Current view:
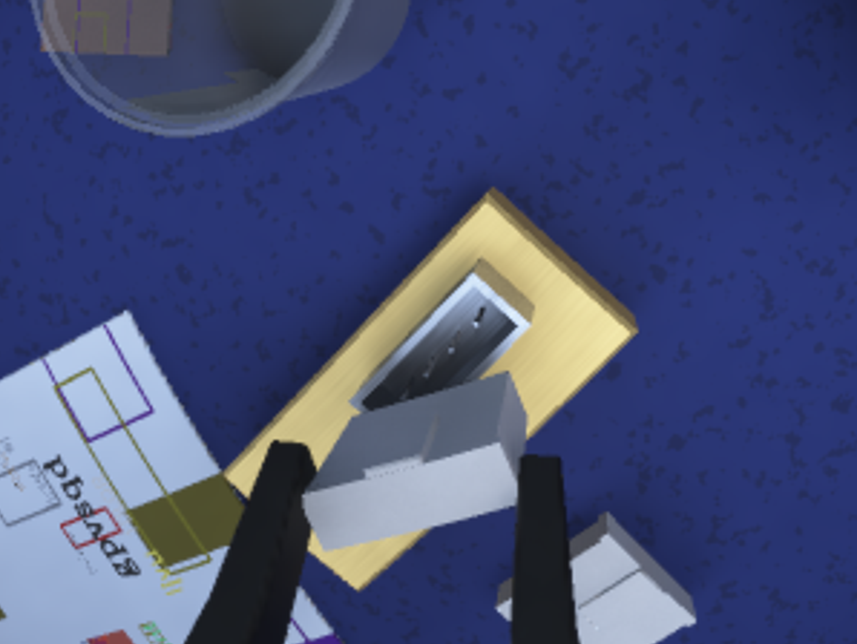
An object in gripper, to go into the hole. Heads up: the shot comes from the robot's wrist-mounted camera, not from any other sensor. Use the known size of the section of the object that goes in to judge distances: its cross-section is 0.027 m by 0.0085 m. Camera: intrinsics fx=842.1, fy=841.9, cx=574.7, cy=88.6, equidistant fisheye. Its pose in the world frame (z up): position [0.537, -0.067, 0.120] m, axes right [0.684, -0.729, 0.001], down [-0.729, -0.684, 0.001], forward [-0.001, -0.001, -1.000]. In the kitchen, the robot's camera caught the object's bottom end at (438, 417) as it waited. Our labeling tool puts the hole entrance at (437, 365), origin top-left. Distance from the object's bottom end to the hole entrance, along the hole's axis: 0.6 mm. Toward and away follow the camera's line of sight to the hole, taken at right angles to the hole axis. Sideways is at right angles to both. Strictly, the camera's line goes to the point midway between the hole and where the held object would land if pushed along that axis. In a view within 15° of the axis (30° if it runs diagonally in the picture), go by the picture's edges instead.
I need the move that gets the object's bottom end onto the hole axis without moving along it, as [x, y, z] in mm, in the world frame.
[6.2, 5.9, 0.0]

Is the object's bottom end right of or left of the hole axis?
right

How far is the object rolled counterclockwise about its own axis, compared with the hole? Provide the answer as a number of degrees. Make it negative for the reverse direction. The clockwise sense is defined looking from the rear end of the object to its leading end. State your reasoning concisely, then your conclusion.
Across its leading end, its midline runs from (362, 438) to (518, 393)
Matched to the hole, that would run from (385, 468) to (495, 361)
So it's rolled about 27° clockwise
So: -27

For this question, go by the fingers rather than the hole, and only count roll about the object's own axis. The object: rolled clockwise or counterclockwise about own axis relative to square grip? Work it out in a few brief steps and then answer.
Across its leading end, its midline runs from (362, 438) to (518, 393)
Square in the fingers, that would run from (356, 413) to (524, 419)
So it's rolled about 19° counterclockwise
So: counterclockwise

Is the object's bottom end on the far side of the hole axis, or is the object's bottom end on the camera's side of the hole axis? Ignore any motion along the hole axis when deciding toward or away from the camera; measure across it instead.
far side

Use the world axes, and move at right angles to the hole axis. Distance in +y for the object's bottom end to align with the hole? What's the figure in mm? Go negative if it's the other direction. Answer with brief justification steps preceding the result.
Move right ≈ -3.6 mm, along [0.32, -0.95, 0.00]
Move away from the camera ≈ -7.8 mm, along [-0.95, -0.32, 0.00]
y: -3.6 × -0.95 + -7.8 × -0.32 = 5.9 mm
So: 5.9

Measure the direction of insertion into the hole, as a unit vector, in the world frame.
[0.00, 0.00, -1.00]

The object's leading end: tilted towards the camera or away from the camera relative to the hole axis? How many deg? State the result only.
0°

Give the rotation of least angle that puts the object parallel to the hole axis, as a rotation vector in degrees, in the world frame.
[-1, 0, 0]
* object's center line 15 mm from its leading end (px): (424, 457)
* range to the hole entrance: 13.5 cm
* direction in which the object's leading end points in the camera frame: [-0.01, -0.01, 1.00]
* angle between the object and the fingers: 28°
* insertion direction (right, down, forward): [0.00, 0.00, 1.00]
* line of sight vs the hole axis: 21°
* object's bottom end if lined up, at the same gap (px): (436, 367)
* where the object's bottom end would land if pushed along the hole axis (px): (439, 415)
